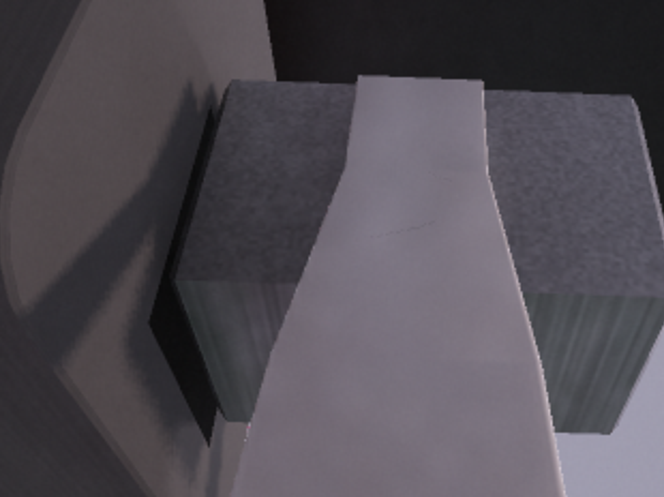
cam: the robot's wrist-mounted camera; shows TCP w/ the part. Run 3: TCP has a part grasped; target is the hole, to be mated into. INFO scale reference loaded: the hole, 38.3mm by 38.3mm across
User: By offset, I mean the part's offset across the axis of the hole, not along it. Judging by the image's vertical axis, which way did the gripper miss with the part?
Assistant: Up
